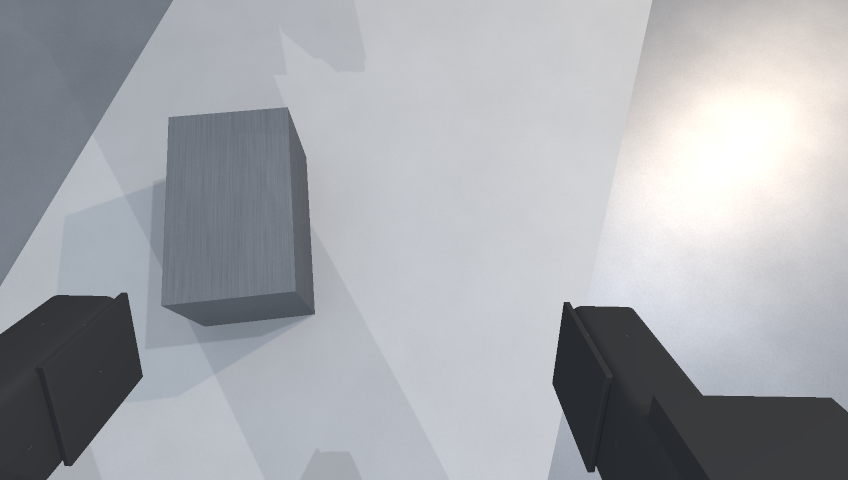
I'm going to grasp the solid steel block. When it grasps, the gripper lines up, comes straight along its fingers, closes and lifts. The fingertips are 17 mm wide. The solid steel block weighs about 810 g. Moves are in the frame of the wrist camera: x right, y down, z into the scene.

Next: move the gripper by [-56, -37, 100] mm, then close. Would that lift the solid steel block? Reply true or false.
true

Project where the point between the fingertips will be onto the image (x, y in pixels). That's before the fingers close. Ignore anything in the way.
[232, 185]

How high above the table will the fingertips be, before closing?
24 mm
